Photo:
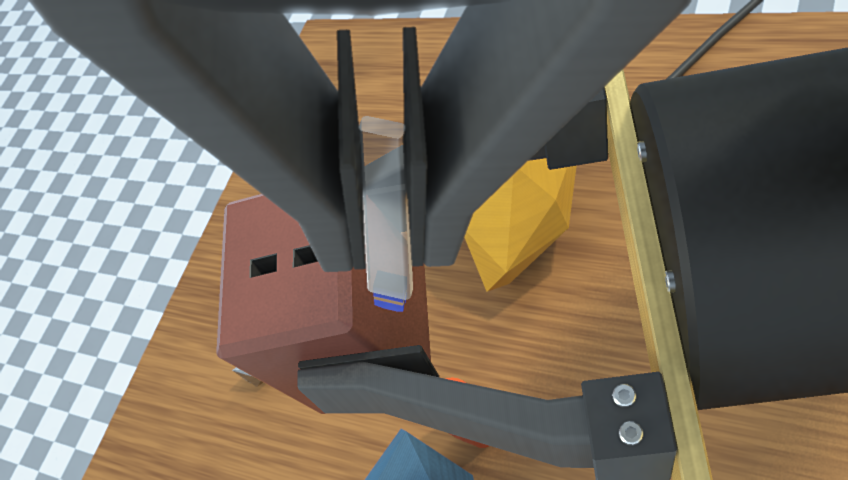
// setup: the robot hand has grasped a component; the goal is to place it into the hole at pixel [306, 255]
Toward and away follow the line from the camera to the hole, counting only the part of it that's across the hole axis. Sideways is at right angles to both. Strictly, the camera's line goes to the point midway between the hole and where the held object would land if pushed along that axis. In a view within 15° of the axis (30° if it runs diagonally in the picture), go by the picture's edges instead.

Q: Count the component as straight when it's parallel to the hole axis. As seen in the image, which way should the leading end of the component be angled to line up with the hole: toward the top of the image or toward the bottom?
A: top
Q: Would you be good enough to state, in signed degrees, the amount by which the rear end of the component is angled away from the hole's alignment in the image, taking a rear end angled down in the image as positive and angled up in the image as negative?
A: -15.2°
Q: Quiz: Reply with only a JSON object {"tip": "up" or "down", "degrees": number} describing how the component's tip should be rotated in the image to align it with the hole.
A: {"tip": "up", "degrees": 15.2}
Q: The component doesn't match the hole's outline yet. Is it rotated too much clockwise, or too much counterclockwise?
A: It's rotated too much clockwise.
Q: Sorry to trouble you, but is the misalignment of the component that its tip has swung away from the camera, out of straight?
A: Yes
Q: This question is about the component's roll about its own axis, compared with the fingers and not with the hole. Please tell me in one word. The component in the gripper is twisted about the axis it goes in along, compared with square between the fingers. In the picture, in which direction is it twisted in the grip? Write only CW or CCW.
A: CW
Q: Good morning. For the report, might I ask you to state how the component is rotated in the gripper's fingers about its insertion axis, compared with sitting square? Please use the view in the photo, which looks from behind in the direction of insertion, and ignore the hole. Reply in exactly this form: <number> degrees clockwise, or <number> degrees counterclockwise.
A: 17.3 degrees clockwise
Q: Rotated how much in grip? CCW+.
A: -17.3°
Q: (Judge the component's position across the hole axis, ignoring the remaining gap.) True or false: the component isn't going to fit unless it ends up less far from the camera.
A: False
